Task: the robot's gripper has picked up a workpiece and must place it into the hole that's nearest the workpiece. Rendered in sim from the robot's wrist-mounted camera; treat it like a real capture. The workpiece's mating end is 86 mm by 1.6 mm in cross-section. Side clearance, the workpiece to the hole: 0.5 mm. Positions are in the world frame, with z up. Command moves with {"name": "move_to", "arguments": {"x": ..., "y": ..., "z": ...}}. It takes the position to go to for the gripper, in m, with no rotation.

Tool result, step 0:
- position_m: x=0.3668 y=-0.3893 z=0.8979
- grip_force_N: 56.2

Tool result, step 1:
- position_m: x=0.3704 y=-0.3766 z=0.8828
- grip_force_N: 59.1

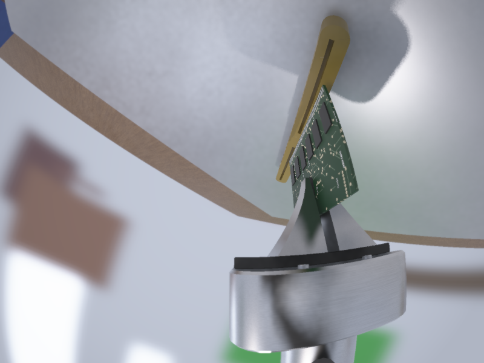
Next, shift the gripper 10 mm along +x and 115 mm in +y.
{"name": "move_to", "arguments": {"x": 0.3804, "y": -0.2616, "z": 0.8828}}
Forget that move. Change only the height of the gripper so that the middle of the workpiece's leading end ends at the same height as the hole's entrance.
{"name": "move_to", "arguments": {"x": 0.3704, "y": -0.3766, "z": 0.8694}}
